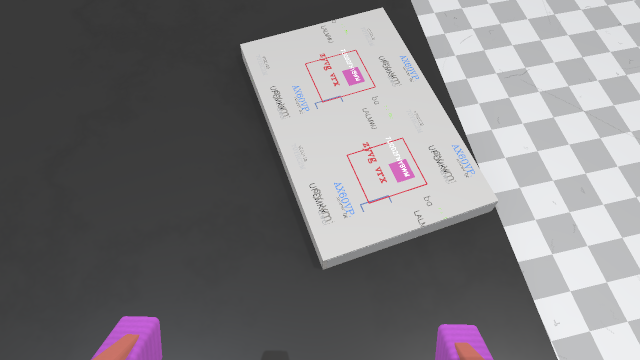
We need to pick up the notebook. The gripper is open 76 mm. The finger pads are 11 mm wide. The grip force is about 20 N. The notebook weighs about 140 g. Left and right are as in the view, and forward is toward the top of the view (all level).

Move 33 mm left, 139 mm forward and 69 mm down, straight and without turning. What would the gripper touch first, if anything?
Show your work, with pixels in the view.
Path of the gripper's tip: (298, 342) to (246, 99)
Height above the table: 97 mm to 28 mm
Nothing is in the way.
Answer: Nothing

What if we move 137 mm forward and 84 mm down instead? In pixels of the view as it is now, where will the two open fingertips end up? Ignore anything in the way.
(240, 118) and (376, 121)
